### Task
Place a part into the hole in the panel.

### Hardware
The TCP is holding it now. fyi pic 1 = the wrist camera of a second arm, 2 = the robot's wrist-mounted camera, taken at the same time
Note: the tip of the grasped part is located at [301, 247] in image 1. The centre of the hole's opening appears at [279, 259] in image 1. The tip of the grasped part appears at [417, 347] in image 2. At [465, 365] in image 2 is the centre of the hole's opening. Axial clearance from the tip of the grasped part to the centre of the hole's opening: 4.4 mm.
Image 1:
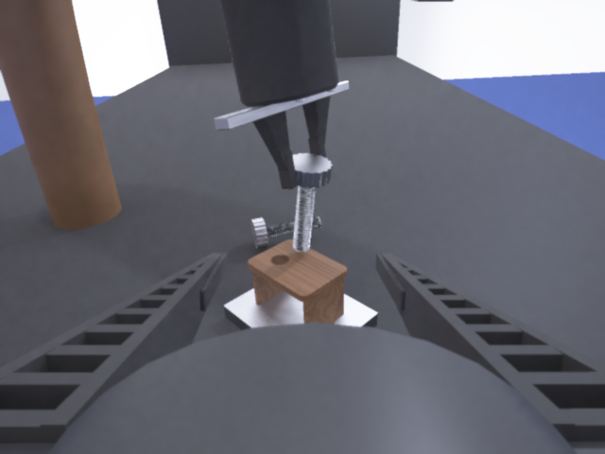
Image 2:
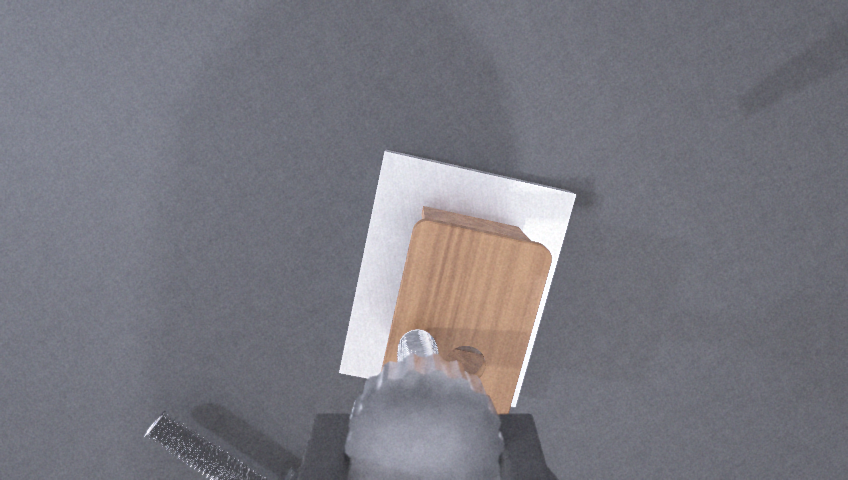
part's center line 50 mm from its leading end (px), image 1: [307, 186]
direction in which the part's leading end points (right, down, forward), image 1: [-0.08, 0.83, 0.55]
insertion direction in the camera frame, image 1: [0.04, 0.88, 0.47]
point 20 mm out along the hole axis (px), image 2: [471, 397]
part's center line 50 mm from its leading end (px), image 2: [422, 411]
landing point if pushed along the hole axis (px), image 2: [417, 341]
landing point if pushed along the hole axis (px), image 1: [301, 252]

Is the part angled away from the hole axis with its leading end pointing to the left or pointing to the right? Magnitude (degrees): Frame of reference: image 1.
left, 7°

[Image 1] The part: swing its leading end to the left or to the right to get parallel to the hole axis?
right

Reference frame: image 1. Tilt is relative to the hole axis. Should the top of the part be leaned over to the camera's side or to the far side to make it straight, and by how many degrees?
To the far side, 6 degrees.

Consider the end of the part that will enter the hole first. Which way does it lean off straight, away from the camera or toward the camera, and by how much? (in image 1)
Away from the camera, 6°

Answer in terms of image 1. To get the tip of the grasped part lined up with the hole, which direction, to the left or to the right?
left

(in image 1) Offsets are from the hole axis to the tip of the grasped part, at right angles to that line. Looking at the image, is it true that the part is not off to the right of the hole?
No

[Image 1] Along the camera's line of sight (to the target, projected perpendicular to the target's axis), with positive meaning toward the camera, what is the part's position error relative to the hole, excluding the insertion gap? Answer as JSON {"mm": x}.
{"mm": -7}

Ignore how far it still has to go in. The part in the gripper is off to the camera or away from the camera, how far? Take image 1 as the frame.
Away from the camera, 7 mm.
